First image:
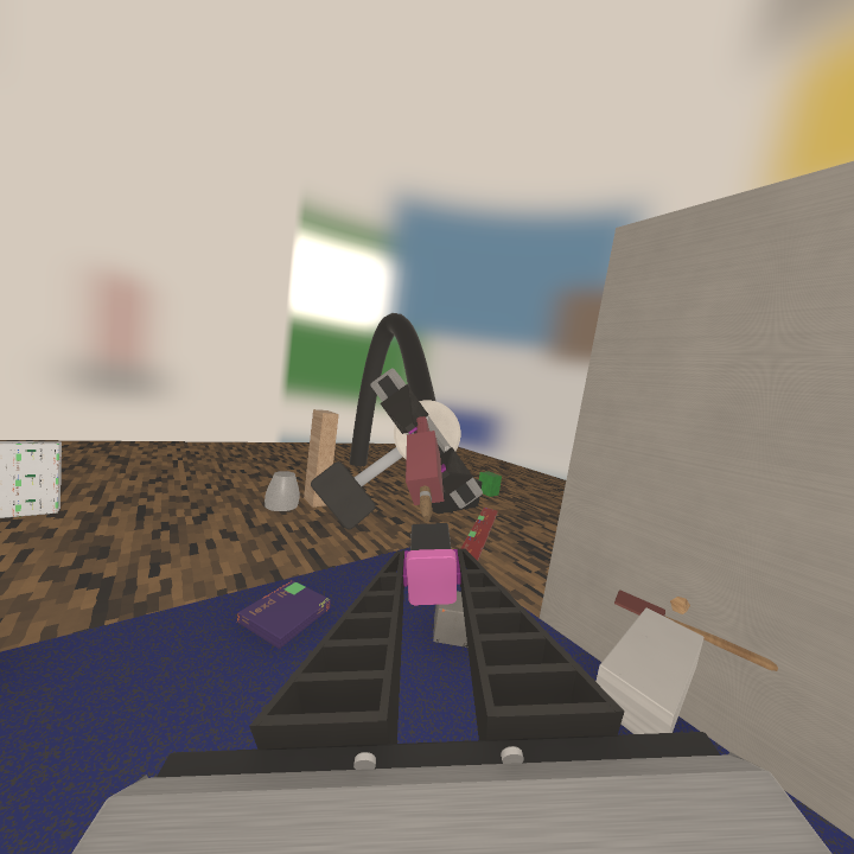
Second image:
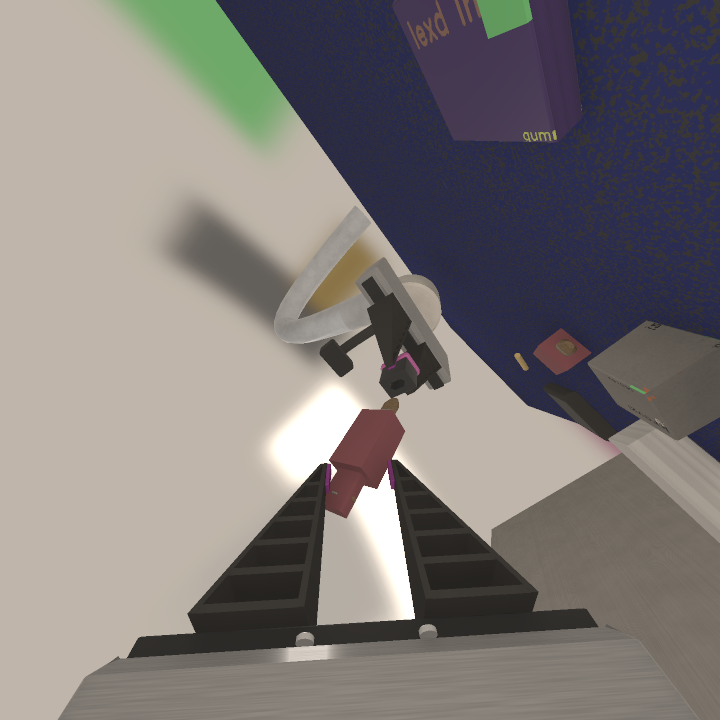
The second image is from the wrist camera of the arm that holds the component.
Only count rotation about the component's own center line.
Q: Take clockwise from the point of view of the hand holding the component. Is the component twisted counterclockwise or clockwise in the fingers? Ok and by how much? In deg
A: counterclockwise, 31°

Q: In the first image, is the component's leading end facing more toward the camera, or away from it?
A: toward

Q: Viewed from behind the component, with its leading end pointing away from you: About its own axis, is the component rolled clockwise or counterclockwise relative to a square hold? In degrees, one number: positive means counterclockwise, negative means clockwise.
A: 31

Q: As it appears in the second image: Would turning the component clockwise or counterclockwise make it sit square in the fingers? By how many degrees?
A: clockwise, 31°
